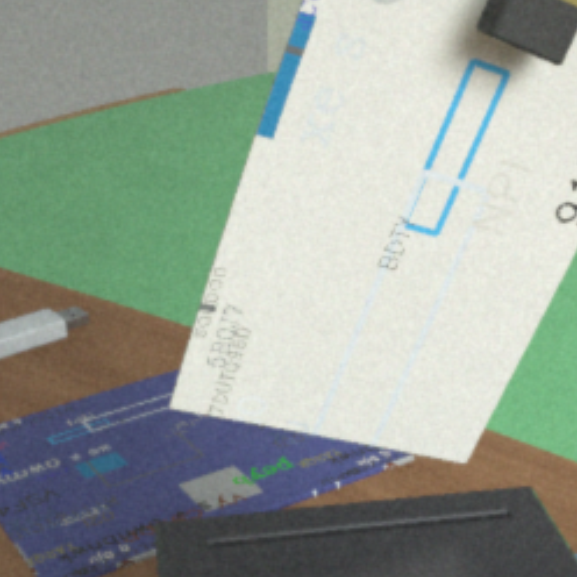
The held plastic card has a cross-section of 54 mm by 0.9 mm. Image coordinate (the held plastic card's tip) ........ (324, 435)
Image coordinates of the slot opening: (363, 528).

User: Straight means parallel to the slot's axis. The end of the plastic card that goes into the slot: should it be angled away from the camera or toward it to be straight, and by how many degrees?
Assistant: Toward the camera, 4°
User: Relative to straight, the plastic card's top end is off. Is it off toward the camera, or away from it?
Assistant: toward
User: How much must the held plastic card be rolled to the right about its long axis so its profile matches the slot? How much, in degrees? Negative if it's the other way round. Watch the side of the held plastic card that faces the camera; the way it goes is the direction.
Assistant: 1
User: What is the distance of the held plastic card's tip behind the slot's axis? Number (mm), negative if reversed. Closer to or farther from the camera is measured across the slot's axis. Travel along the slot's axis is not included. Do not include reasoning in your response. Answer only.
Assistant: 2.8
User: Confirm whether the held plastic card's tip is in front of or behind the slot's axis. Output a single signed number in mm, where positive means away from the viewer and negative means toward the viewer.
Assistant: 2.8
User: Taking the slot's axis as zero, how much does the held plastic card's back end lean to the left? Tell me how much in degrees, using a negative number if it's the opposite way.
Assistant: -19
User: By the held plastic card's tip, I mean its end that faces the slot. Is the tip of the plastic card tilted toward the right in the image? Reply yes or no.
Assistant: no
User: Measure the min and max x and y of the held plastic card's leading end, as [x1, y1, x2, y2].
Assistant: [177, 407, 458, 463]
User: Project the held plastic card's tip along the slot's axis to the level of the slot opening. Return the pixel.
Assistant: (323, 518)
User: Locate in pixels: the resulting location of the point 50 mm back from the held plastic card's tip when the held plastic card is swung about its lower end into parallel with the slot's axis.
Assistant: (325, 146)
